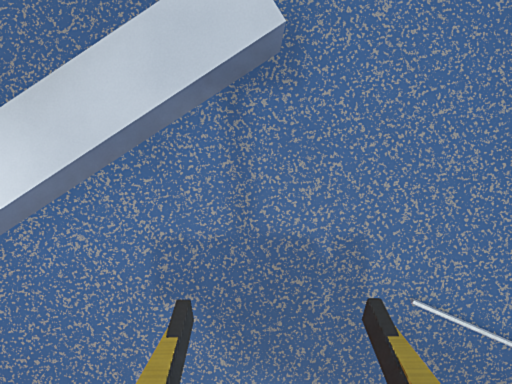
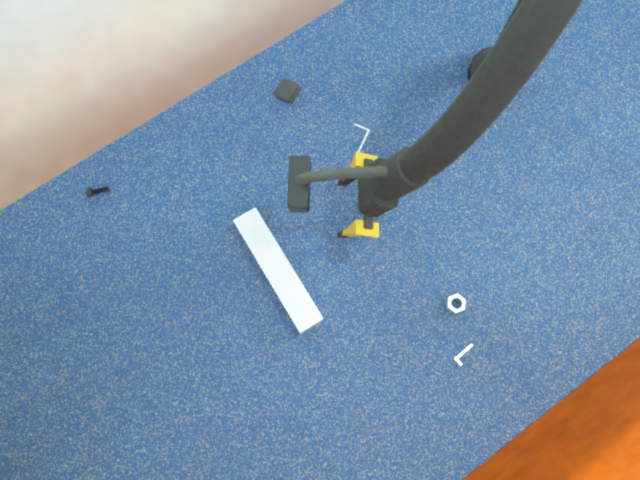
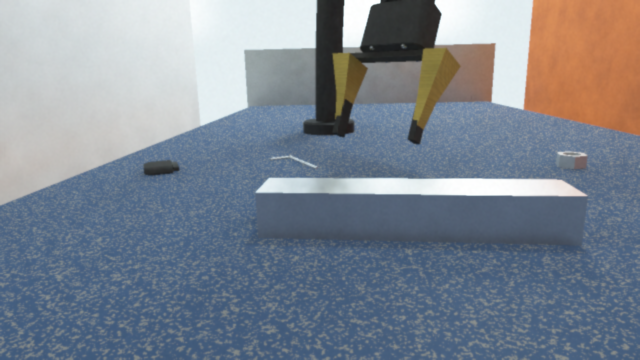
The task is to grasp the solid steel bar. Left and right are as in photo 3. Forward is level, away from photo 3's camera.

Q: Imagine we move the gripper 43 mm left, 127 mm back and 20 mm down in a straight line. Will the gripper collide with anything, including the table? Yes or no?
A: Yes
